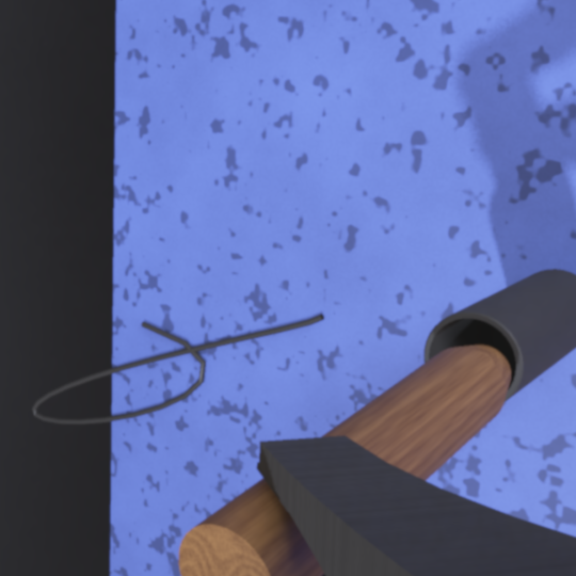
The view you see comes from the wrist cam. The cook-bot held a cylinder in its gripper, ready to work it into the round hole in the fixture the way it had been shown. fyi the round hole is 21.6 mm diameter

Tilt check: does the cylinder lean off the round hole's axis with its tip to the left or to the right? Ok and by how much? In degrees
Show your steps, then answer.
Tip at [483, 371]
50 mm back along its center line: [387, 448]
If it were straight, that would be at [394, 429]
The difference has a component of 6.3 px to the left
At about 4.78 px/mm, that's 6.3 / 4.78 = 1.3 mm
Its rear end leans asin(1.3 / 50) = 1° that way, so its tip points to the right
Answer: right, 1 degree

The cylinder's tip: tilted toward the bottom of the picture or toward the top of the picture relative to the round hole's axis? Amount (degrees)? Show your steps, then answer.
Tip at [483, 371]
50 mm back along its center line: [387, 448]
If it were straight, that would be at [394, 429]
The difference has a component of 20.9 px toward the bottom of the picture
At about 4.69 px/mm, that's 20.9 / 4.69 = 4.5 mm
Its rear end leans asin(4.5 / 50) = 5° that way, so its tip points toward the top of the picture
Answer: up, 5 degrees

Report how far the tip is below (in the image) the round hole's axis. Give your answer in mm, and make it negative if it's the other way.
1.2
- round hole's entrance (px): [471, 361]
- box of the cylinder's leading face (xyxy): [457, 345, 511, 396]
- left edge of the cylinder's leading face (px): [457, 365]
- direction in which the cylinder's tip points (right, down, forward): [0.64, -0.26, 0.72]
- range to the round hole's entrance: 24.8 cm
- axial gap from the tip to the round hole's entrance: 1.9 mm
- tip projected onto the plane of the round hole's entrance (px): [486, 369]
